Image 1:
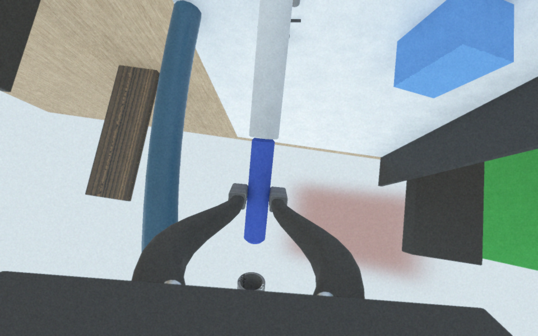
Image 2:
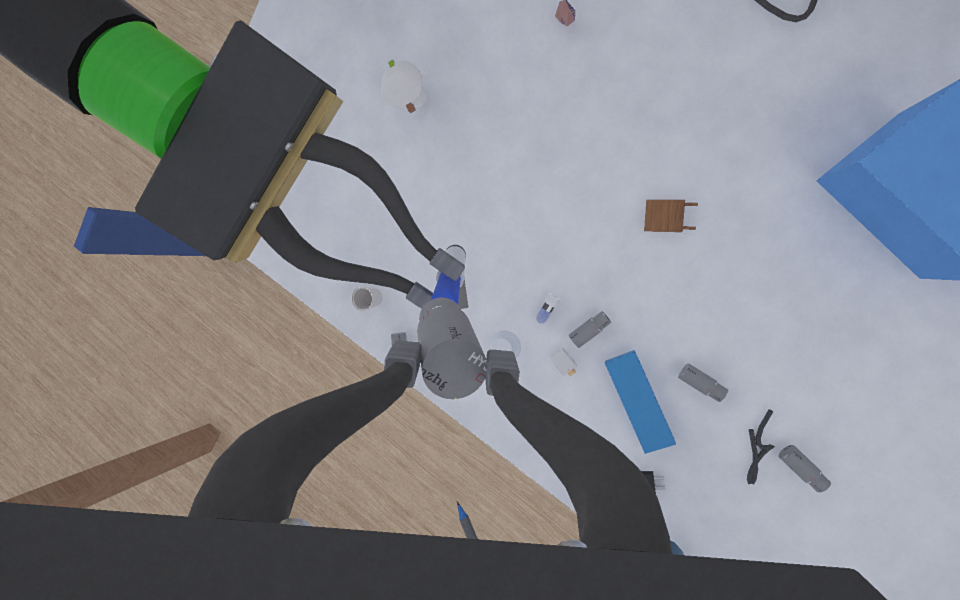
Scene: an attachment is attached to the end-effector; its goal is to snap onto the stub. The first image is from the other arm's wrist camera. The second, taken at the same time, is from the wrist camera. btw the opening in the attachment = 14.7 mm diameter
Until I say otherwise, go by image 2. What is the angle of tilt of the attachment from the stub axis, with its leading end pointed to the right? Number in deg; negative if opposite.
-9
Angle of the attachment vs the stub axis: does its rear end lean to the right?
yes
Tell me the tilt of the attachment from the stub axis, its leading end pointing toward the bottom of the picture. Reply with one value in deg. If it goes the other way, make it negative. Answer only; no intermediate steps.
-4
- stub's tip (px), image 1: (254, 240)
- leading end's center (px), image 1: (251, 281)
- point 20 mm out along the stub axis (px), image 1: (251, 268)
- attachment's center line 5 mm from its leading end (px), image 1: (251, 287)
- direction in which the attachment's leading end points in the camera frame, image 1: [0.06, -0.93, -0.36]
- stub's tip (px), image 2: (444, 303)
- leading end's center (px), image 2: (440, 318)
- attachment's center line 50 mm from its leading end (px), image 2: (454, 368)
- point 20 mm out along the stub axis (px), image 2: (441, 313)
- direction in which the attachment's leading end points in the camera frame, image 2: [-0.17, -0.30, 0.94]
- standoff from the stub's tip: 29.5 mm
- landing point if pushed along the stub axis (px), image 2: (444, 301)
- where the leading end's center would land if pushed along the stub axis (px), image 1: (255, 240)
